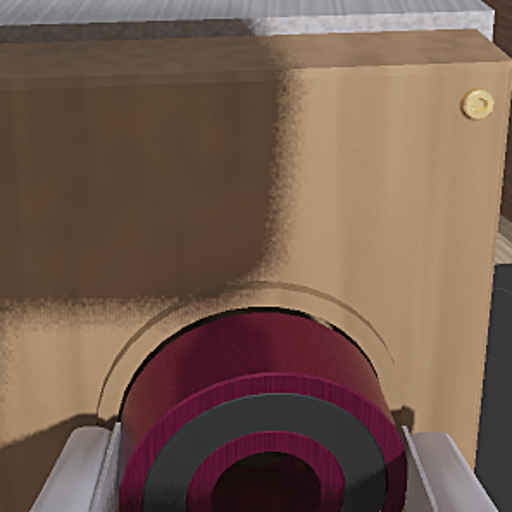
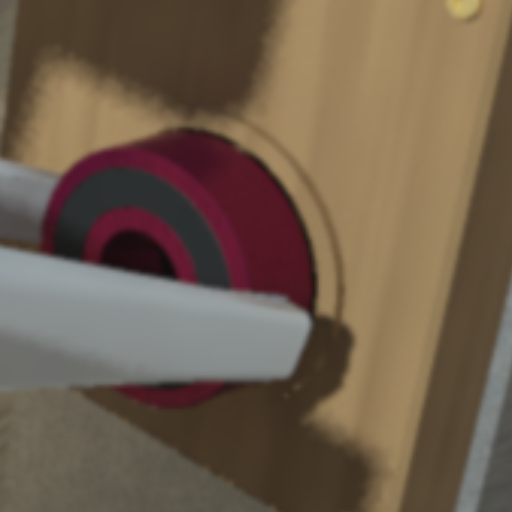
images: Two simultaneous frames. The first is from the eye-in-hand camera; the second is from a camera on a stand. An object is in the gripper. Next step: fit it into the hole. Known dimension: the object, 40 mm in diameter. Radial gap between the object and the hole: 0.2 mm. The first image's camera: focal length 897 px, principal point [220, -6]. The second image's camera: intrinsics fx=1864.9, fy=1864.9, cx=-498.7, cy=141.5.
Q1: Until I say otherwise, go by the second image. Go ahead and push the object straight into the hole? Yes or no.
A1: Yes. It's lined up and straight, so guide it straight in.
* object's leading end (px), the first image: [253, 427]
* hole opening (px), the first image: [251, 422]
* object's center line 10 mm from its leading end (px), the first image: [263, 480]
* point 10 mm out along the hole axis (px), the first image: [261, 474]
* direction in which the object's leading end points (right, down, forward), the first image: [-0.10, -0.28, 0.96]
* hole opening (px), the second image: [202, 257]
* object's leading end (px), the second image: [197, 259]
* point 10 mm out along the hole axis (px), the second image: [156, 272]
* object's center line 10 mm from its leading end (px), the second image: [151, 274]
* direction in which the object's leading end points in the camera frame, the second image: [0.86, -0.19, 0.47]
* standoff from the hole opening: 1.2 mm
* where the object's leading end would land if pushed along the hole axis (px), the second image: [203, 257]
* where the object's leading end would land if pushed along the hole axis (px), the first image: [252, 422]
